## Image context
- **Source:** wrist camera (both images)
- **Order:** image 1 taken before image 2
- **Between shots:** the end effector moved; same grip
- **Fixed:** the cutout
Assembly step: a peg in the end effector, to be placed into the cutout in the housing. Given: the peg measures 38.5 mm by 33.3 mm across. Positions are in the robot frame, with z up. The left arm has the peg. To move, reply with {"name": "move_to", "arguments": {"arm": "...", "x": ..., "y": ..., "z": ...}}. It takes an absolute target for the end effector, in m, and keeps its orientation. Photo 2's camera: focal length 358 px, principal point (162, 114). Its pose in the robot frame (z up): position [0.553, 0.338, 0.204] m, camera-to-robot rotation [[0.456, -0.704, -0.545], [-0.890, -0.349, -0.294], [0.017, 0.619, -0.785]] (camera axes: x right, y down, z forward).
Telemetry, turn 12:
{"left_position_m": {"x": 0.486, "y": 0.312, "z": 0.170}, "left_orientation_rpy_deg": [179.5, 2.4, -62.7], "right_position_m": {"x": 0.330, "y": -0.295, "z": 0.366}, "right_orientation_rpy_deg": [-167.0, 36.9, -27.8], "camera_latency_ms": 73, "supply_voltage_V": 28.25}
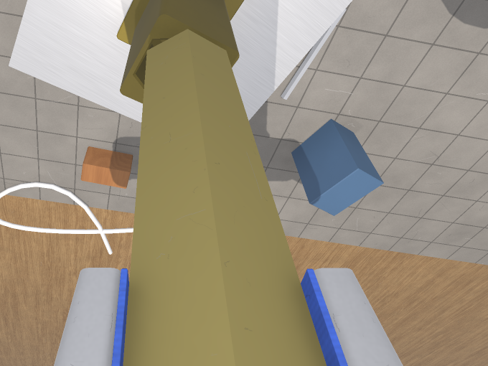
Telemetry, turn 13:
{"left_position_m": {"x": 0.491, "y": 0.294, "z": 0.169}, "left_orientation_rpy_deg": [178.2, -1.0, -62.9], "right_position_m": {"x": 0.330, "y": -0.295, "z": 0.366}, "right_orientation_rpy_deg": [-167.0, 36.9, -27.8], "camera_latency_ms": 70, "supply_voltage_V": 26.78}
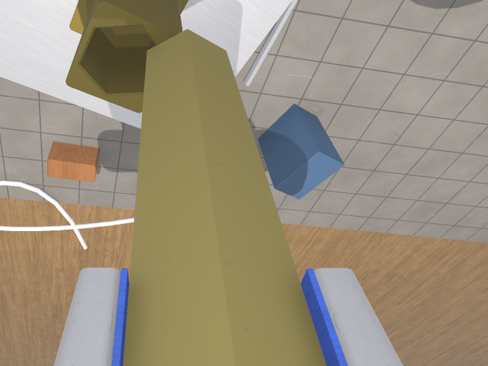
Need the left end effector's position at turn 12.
{"x": 0.486, "y": 0.312, "z": 0.170}
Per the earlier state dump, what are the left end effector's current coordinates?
{"x": 0.491, "y": 0.294, "z": 0.169}
